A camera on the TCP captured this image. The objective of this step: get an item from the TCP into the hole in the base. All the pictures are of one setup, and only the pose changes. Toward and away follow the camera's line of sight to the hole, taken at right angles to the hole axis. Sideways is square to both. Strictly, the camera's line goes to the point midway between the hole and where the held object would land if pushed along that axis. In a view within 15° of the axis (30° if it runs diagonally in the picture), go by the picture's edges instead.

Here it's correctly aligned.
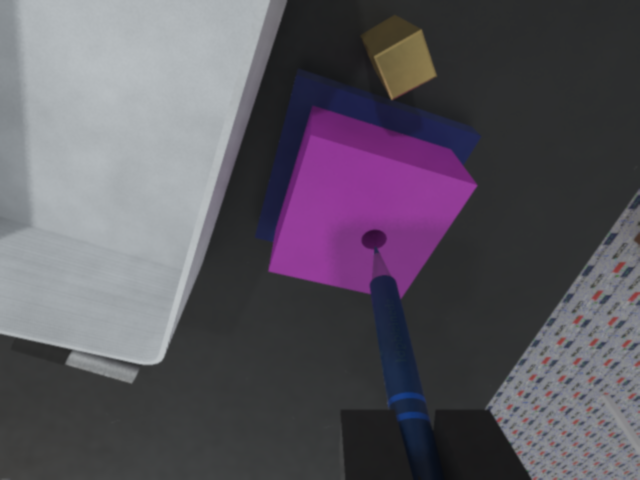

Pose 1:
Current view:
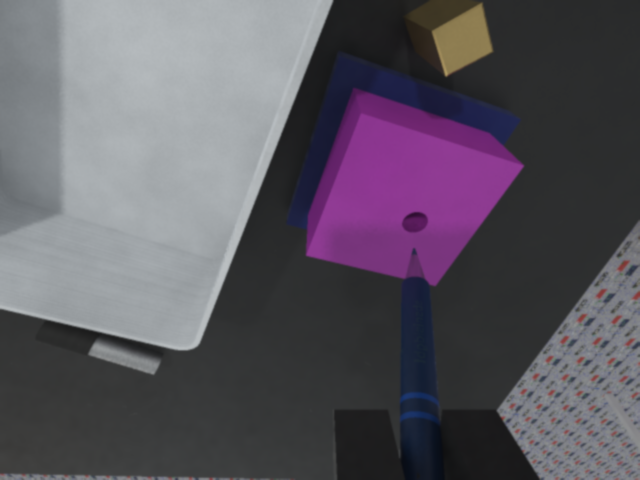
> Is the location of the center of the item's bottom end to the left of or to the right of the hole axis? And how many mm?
4 mm left
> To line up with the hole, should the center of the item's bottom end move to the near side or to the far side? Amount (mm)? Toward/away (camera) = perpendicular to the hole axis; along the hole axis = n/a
5 mm to the near side
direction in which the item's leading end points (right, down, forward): [0.19, -0.58, 0.79]

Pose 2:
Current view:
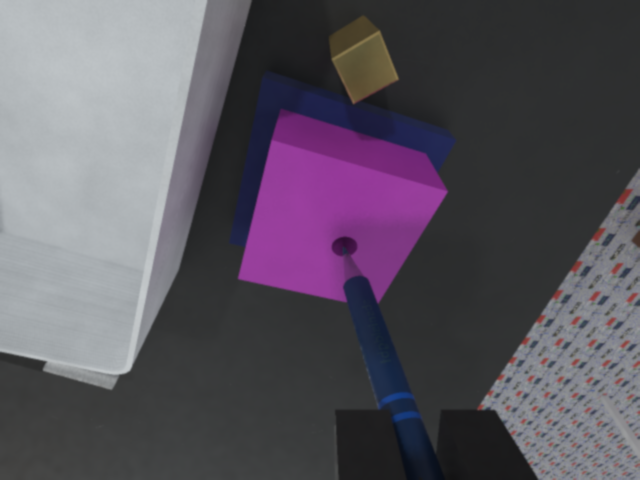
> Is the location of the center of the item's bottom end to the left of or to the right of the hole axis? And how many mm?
0 mm
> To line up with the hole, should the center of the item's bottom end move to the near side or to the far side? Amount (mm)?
0 mm
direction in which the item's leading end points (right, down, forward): [-0.17, -0.59, 0.79]

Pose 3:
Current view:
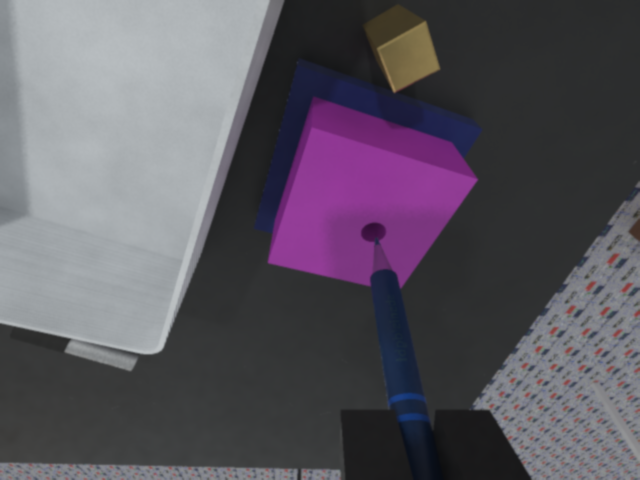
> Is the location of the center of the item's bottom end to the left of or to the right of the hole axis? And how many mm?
1 mm right
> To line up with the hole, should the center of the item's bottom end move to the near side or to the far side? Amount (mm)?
3 mm to the far side
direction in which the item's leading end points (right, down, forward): [0.00, -0.65, 0.76]

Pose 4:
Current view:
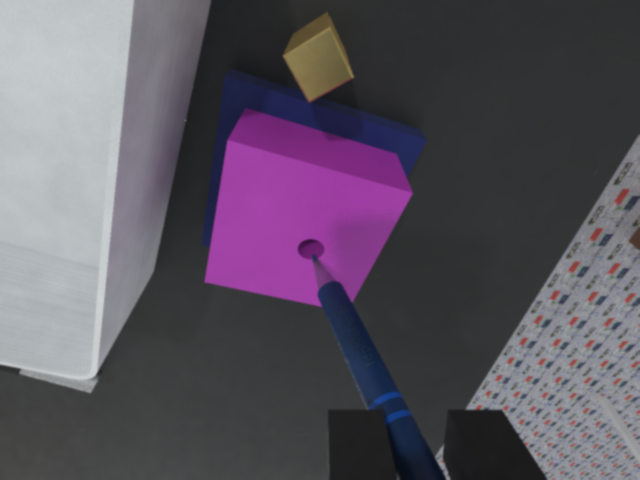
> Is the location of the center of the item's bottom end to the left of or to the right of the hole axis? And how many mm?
1 mm right
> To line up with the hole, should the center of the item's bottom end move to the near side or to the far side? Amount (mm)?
3 mm to the near side
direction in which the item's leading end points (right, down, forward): [-0.32, -0.55, 0.77]

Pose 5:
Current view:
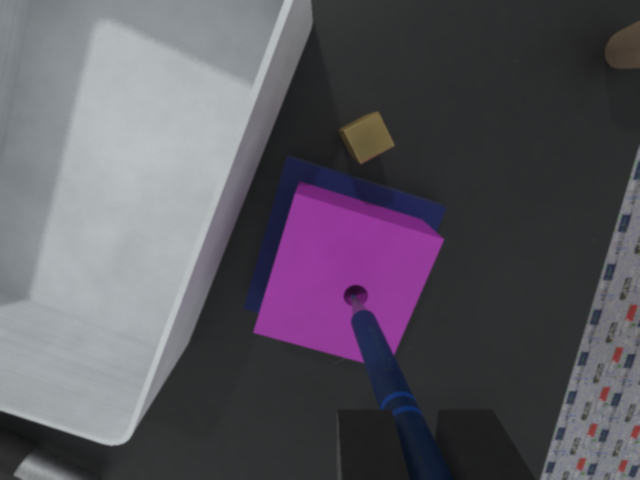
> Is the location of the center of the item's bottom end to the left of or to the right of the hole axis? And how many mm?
1 mm left
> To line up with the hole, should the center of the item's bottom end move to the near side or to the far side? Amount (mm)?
1 mm to the far side
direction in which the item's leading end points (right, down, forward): [-0.10, -0.27, 0.96]

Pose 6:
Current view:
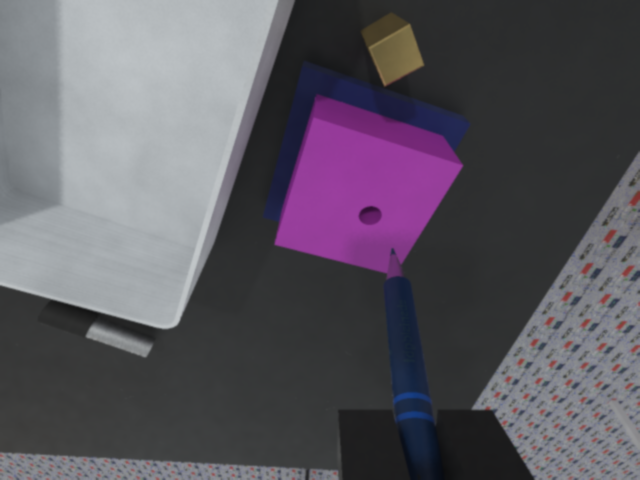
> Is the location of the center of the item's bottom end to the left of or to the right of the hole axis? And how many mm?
7 mm right
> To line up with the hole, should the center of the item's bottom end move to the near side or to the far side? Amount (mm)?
2 mm to the near side
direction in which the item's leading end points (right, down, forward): [0.09, -0.58, 0.81]

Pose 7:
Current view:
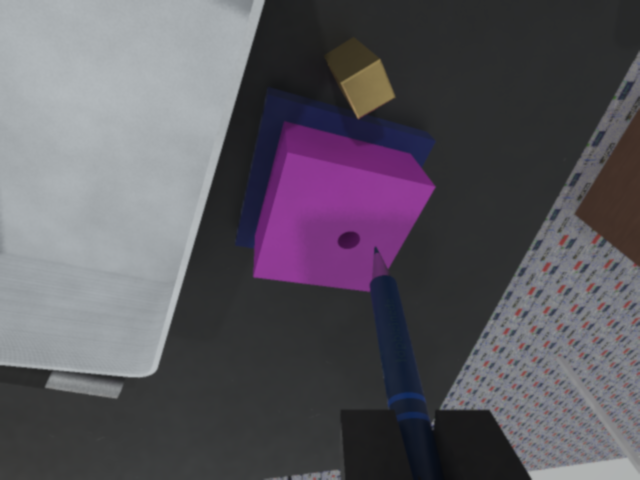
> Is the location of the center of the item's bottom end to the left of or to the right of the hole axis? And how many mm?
11 mm right
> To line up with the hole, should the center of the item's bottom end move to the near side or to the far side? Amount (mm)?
8 mm to the far side
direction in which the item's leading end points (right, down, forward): [0.00, -0.59, 0.81]
